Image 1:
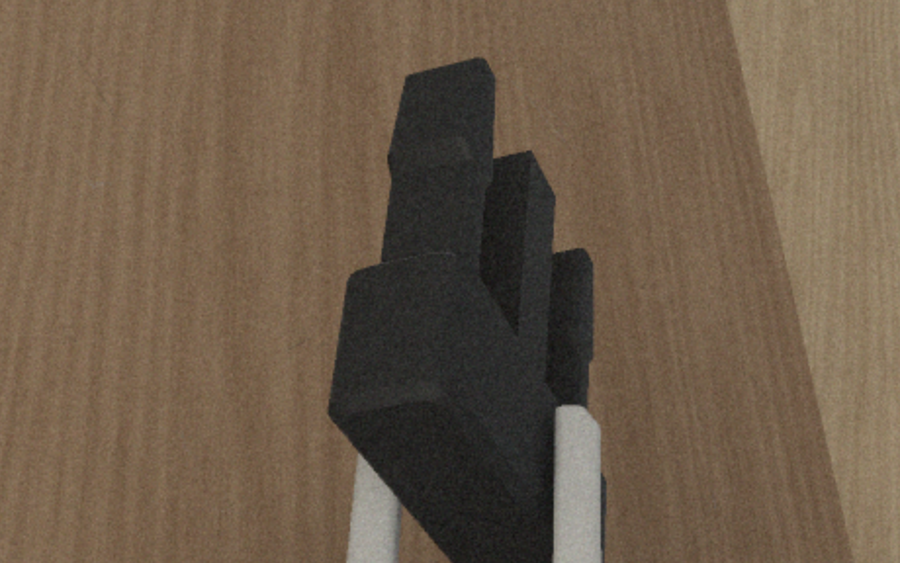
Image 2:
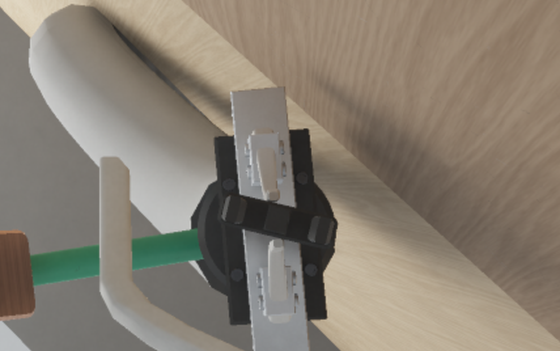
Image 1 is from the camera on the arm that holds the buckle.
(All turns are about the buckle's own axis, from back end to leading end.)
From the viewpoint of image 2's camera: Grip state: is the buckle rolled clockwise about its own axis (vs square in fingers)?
Yes
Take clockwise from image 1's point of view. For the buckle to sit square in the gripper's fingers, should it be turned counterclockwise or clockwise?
Clockwise
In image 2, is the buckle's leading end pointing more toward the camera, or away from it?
Toward
